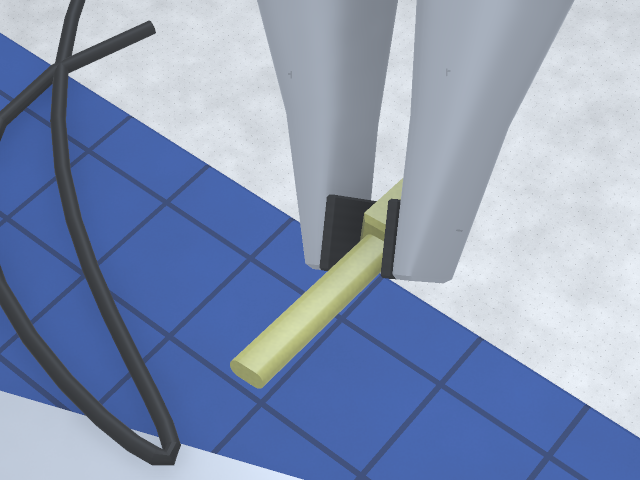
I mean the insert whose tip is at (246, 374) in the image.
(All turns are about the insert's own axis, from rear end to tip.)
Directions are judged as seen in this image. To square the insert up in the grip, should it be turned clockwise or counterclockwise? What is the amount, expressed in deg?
counterclockwise, 27°
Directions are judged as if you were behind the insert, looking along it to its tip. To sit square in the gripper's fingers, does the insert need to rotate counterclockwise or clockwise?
clockwise
